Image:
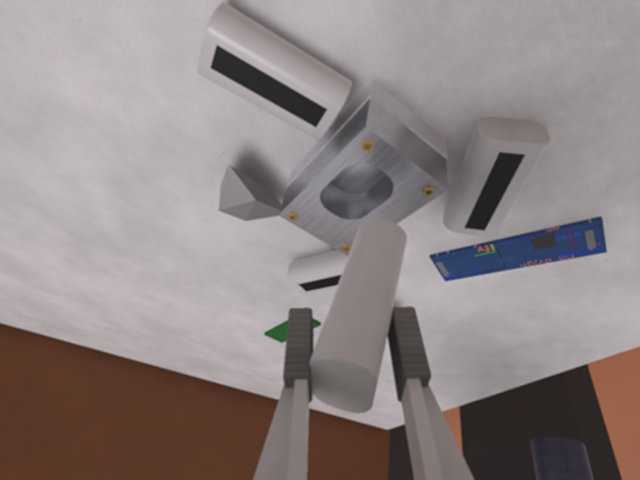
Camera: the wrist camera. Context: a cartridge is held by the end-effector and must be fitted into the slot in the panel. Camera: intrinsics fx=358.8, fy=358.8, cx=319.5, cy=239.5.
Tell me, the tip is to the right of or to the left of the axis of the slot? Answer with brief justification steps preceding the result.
Tip at (380, 248), slot at (355, 193)
Gap along the axis ≈ 28.2 mm
Pushed straight in, it lands at (384, 197)
Its miss has a component of 29.4 px right
Scale that way ≈ 2.32 px/mm
Offset = 29.4 / 2.32 = 12.7 mm
Answer: right
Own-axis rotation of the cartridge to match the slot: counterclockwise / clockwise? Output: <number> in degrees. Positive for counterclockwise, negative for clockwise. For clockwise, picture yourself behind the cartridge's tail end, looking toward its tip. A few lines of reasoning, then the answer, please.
Across its tip, its midline runs from (358, 243) to (402, 253)
Matched to the slot, that would run from (364, 234) to (396, 261)
So it's rolled about 37° counterclockwise
Answer: -37
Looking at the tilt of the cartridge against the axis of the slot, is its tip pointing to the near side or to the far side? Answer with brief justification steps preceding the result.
If it were straight, the cartridge would be seen about 51° from end-on
It's seen about 44° from end-on
Its tail end leans 51 - 44 = 7° to the near side, so its tip points to the far side
Answer: far side
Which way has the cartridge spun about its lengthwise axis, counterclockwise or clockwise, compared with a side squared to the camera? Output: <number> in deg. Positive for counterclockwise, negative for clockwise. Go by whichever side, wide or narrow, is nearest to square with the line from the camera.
5
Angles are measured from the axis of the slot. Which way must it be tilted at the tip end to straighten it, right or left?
left
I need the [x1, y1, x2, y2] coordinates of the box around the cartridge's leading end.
[357, 219, 405, 273]
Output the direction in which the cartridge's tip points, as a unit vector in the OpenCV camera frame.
[0.30, -0.65, 0.70]
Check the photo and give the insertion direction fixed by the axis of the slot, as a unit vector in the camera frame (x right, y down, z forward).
[0.17, -0.76, 0.62]
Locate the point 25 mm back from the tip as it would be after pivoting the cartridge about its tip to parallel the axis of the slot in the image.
(375, 305)
